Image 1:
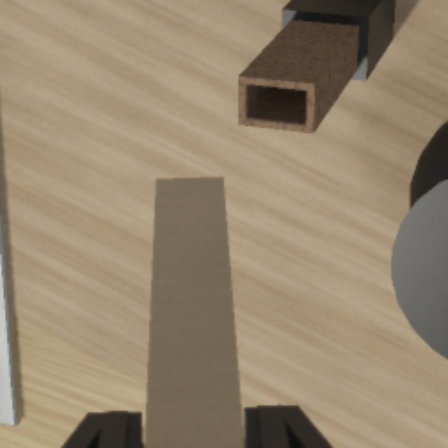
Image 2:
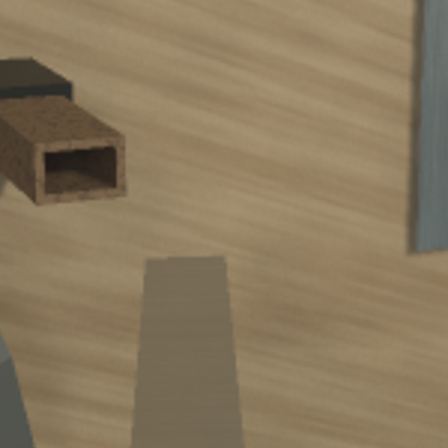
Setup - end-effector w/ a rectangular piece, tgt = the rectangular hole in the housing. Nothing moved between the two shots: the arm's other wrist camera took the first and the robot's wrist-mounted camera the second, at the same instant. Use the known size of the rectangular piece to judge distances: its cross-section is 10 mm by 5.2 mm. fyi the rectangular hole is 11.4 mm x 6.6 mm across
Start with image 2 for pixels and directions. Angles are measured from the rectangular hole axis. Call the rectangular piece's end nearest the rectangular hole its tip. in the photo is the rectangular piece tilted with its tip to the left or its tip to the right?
right
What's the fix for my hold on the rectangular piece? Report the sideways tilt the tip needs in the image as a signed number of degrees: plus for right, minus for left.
-19.9°
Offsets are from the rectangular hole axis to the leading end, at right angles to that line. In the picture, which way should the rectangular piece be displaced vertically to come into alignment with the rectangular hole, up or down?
Up
